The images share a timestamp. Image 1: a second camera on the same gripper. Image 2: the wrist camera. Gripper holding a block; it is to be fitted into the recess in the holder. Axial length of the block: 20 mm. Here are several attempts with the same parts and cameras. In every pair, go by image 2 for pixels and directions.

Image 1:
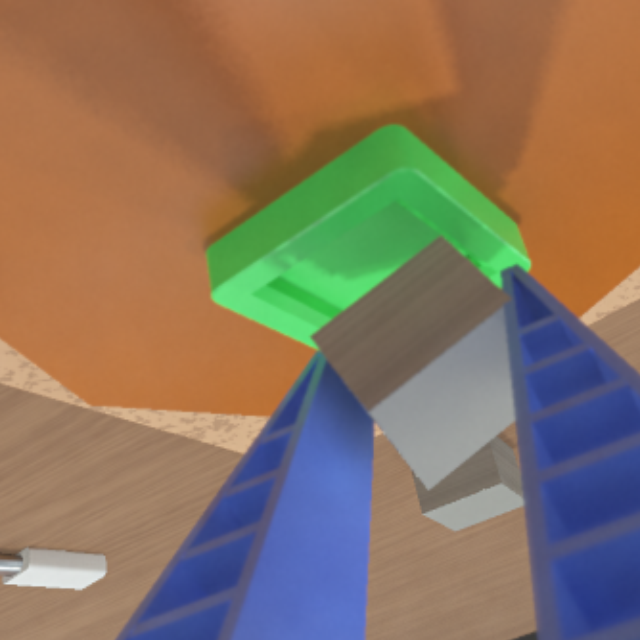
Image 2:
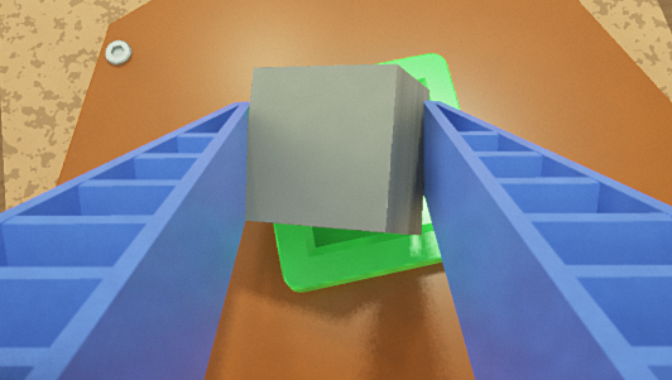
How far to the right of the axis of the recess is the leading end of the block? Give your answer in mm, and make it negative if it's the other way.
-3
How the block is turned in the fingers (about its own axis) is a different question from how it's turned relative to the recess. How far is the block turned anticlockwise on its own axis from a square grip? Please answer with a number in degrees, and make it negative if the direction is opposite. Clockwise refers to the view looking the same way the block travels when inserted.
-6
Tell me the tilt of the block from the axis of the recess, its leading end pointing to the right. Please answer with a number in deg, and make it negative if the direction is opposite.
+24
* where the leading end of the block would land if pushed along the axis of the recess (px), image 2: (355, 175)

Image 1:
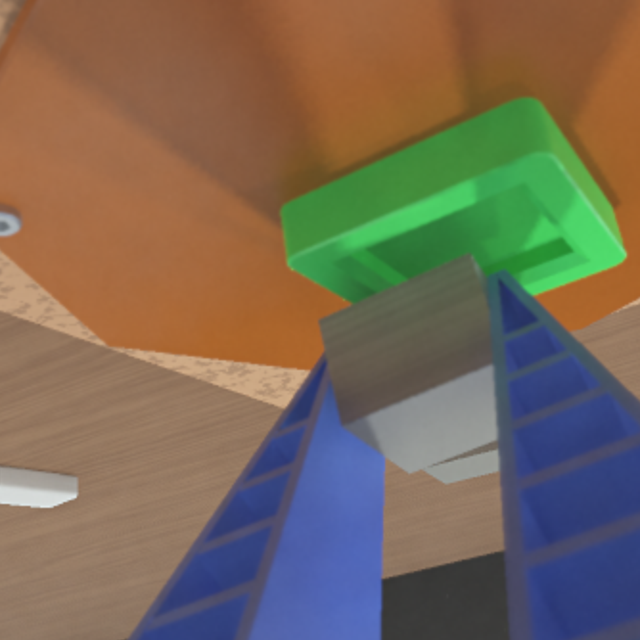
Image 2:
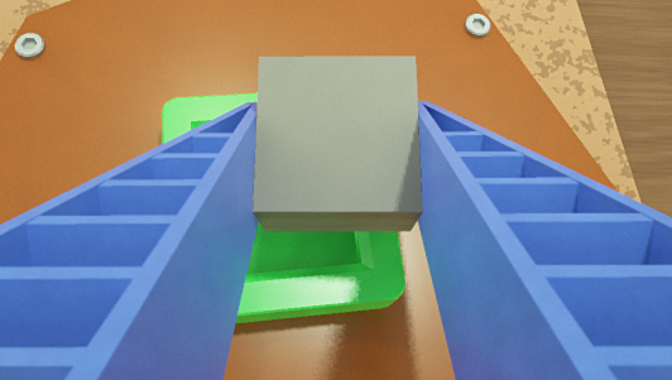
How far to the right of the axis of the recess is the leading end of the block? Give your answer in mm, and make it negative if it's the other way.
+10
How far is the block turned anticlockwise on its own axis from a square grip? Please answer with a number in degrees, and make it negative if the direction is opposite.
0
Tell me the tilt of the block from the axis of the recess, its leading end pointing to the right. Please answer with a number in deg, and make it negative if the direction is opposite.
+5
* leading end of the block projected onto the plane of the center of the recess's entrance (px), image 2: (334, 171)

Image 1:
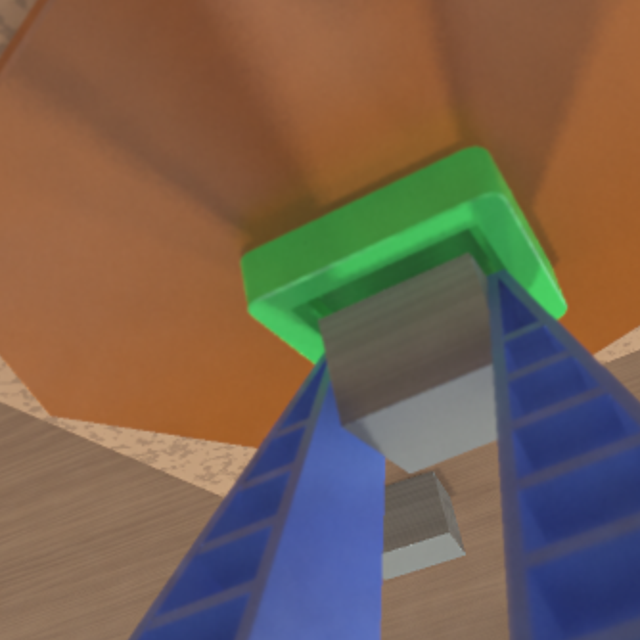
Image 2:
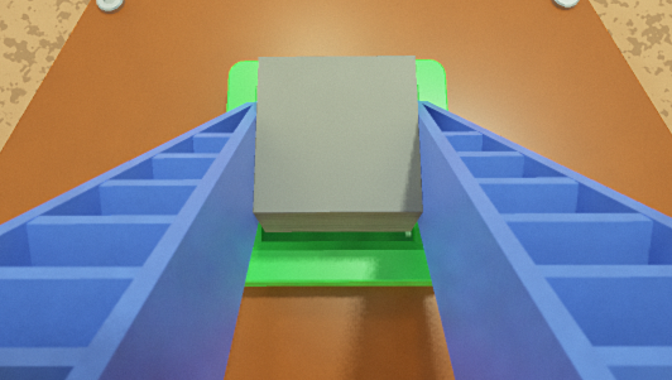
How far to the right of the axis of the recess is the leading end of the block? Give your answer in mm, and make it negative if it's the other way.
0
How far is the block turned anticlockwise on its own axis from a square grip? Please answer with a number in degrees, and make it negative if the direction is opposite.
0
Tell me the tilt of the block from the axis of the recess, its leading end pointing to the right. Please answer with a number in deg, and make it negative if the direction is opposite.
0
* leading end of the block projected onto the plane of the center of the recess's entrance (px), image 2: (337, 164)

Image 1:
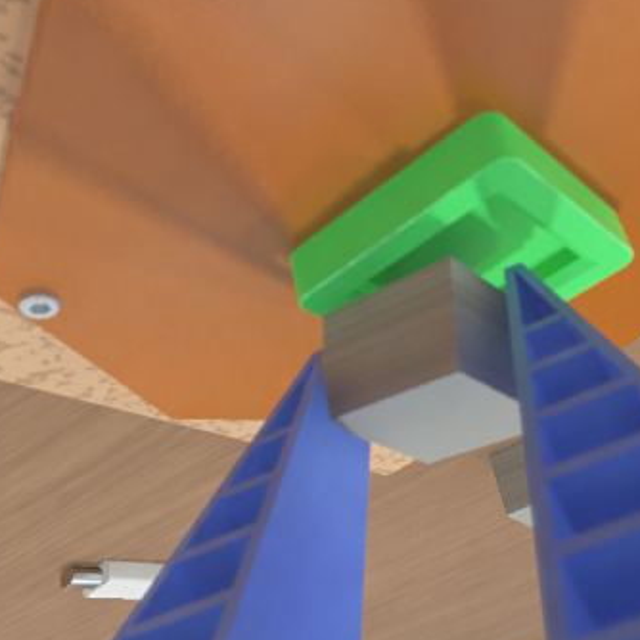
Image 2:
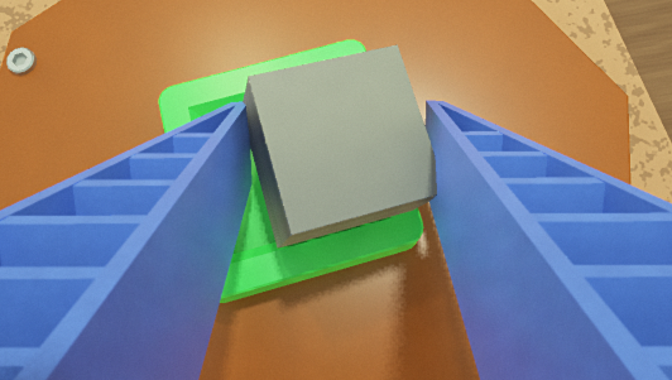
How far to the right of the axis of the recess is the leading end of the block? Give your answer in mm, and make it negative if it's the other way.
+8
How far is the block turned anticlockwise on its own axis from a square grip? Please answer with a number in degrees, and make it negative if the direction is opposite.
+16
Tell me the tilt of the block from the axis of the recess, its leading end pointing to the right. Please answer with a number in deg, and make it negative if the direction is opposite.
-11
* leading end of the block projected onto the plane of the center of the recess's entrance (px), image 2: (326, 166)
